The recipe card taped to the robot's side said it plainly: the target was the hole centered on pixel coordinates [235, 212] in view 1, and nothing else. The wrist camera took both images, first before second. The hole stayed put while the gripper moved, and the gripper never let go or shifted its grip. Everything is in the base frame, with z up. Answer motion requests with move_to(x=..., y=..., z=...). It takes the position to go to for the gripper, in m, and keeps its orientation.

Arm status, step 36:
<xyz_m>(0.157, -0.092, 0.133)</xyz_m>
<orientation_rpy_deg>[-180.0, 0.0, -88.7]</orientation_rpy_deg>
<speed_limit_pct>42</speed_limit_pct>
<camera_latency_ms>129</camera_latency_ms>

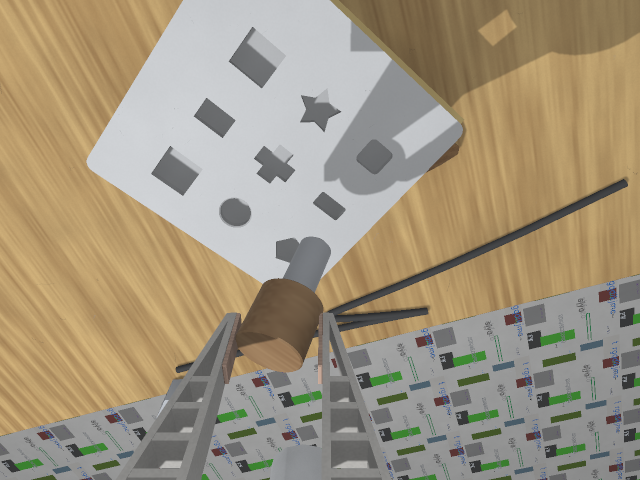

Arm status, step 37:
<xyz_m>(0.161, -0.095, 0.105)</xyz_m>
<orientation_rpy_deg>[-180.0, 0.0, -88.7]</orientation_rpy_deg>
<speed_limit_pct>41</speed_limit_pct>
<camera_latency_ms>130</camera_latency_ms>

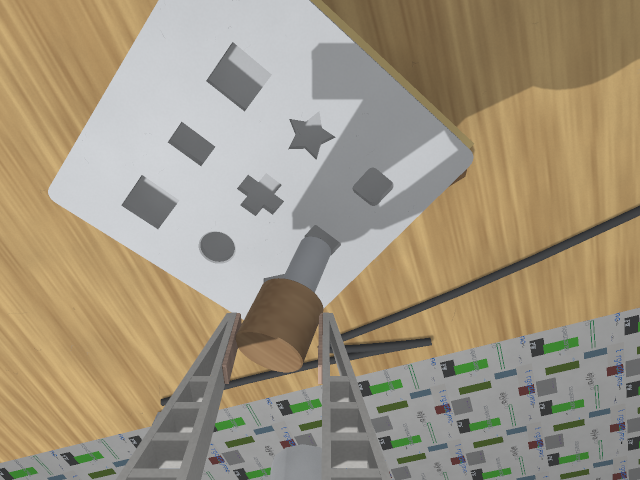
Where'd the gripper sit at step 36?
(0.157, -0.092, 0.133)

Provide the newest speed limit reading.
41%

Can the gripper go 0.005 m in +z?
move_to(x=0.161, y=-0.095, z=0.110)
